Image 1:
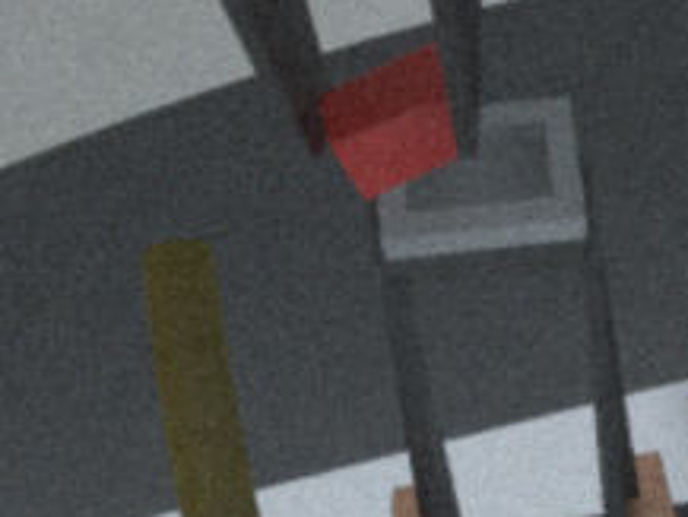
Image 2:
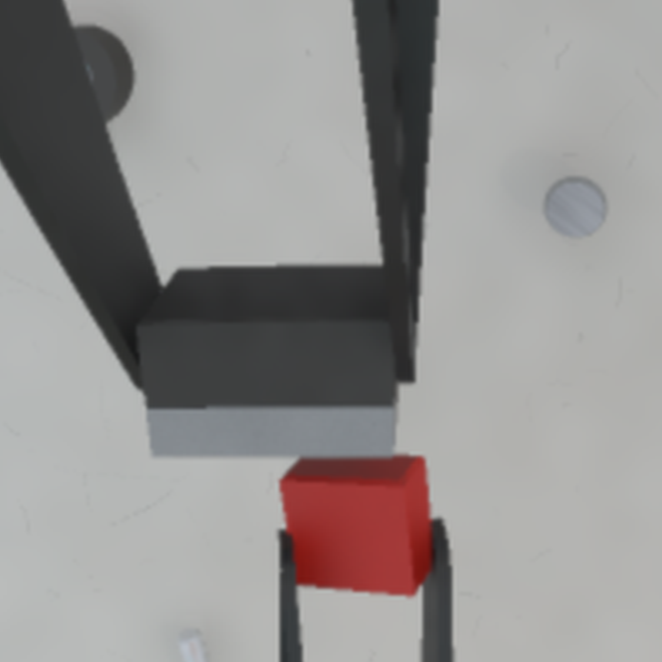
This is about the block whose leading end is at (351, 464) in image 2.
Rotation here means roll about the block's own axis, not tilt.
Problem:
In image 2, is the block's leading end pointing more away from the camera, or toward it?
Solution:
toward
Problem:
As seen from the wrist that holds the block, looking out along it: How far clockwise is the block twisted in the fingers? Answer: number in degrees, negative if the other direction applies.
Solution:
-26.2
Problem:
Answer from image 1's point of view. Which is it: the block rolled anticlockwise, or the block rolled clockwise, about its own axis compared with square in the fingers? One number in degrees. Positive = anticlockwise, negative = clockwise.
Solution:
26.2
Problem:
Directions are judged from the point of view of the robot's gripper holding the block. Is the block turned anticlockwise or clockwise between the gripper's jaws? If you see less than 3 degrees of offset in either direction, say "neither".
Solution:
anticlockwise
